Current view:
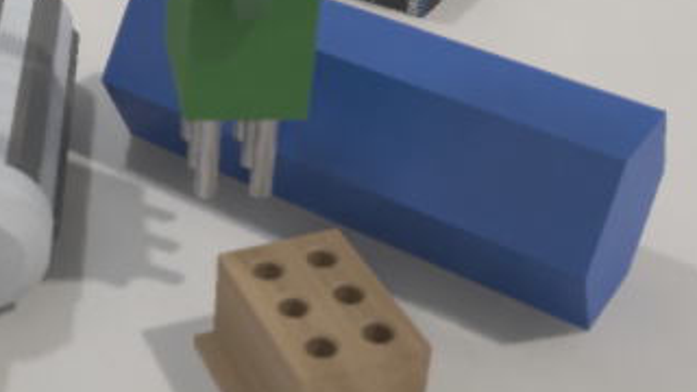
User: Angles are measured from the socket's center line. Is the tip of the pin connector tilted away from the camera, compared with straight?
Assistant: No

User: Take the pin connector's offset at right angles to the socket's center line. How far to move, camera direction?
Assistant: 26.5 mm toward the camera.

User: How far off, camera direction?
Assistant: 26.5 mm too far from the camera.

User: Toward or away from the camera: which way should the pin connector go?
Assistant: Toward the camera

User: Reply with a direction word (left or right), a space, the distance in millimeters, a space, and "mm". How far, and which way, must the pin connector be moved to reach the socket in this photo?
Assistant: right 14.8 mm

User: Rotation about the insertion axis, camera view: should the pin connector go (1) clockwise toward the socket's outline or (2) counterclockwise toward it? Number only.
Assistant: 2

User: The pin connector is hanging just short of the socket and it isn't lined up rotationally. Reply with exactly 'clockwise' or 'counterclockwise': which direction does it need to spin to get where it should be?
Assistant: counterclockwise
